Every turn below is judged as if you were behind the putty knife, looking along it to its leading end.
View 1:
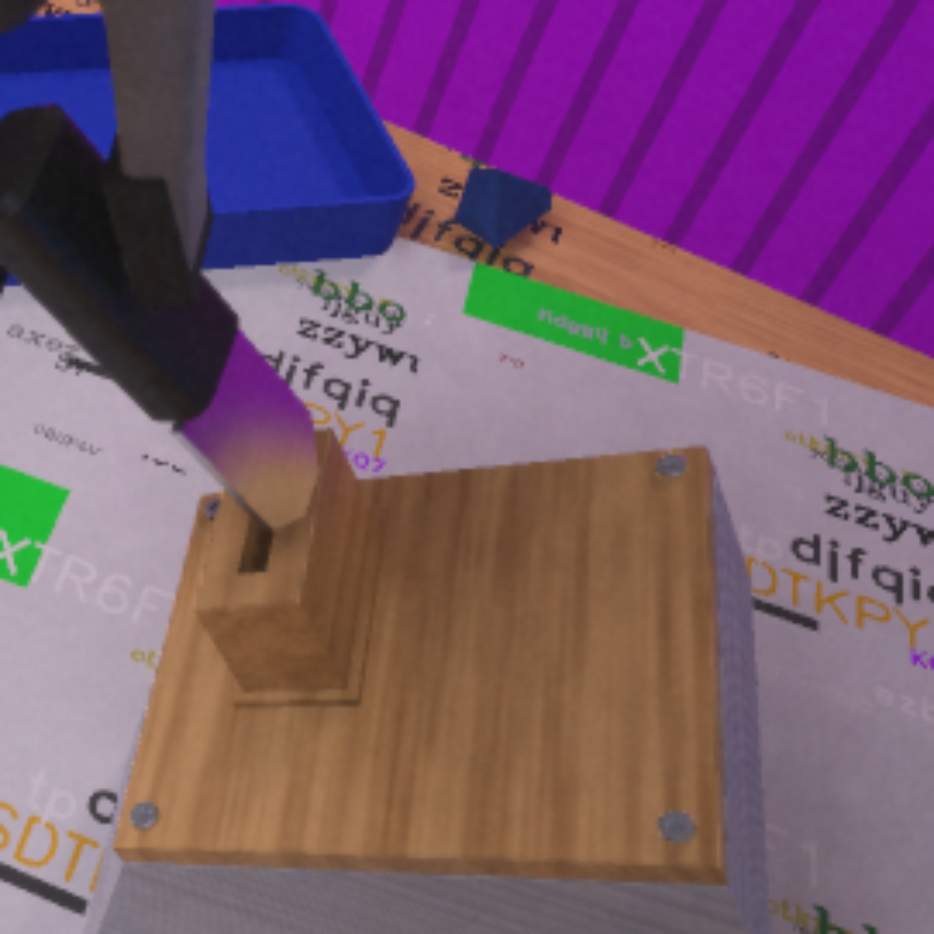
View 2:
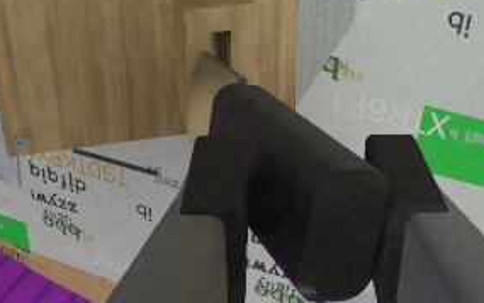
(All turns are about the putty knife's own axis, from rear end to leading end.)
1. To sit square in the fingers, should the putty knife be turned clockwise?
No
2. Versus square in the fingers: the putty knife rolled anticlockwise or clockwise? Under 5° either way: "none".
Clockwise
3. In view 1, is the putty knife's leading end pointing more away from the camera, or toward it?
Away
